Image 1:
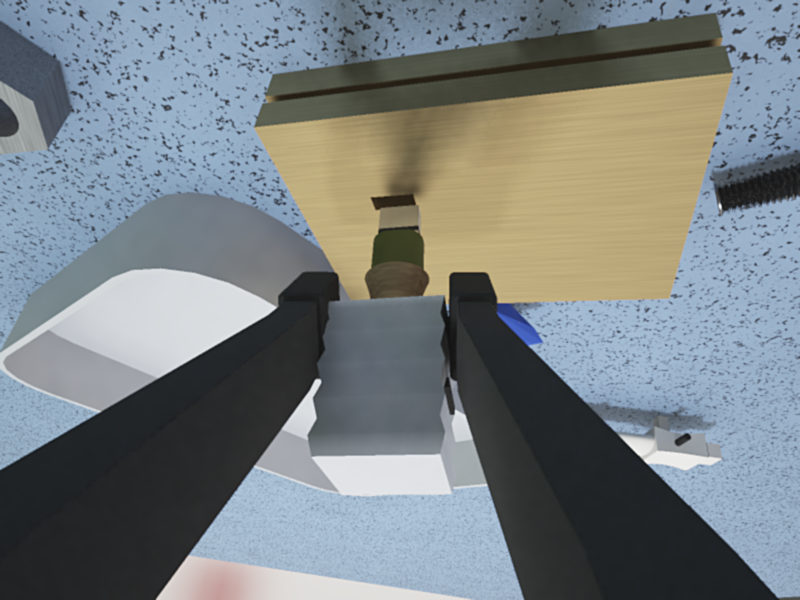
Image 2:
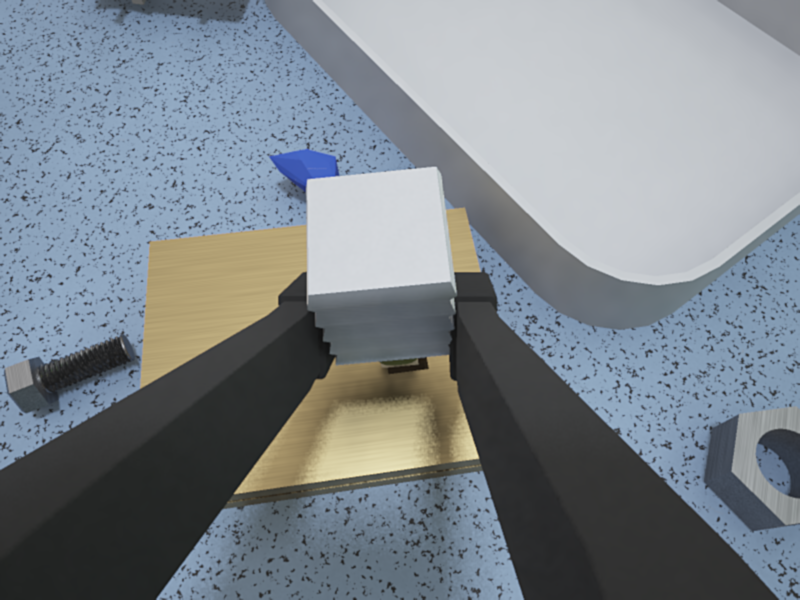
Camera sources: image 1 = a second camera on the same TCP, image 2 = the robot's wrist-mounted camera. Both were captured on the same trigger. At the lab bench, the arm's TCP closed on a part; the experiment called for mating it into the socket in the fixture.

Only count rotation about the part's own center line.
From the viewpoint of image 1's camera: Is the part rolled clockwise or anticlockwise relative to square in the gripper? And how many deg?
6° anticlockwise
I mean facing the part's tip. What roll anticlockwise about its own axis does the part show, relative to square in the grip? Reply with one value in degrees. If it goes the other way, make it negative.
-6
